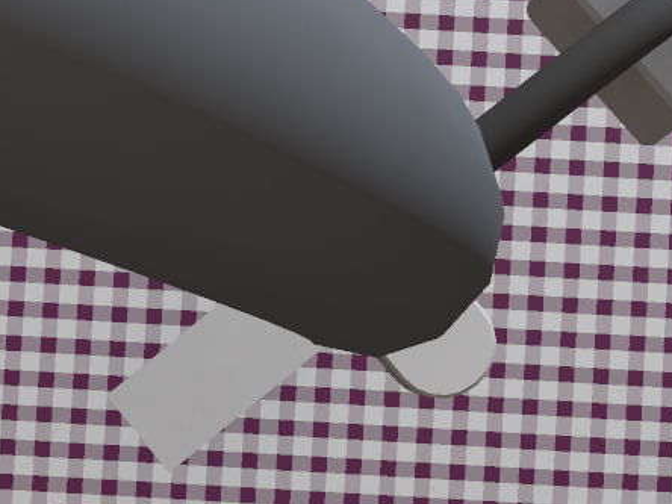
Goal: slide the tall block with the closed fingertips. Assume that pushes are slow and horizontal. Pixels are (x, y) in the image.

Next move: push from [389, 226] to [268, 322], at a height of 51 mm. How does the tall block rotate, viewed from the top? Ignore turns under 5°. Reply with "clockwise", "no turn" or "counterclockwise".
no turn
